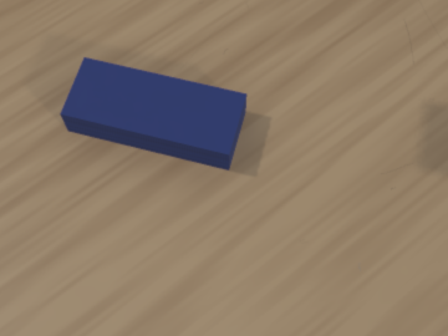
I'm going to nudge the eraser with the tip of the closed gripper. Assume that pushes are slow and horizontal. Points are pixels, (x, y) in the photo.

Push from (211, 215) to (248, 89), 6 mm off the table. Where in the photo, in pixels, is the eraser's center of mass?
(155, 112)

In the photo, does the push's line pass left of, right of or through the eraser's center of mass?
Right of it

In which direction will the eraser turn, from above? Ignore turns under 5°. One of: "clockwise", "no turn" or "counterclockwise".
counterclockwise
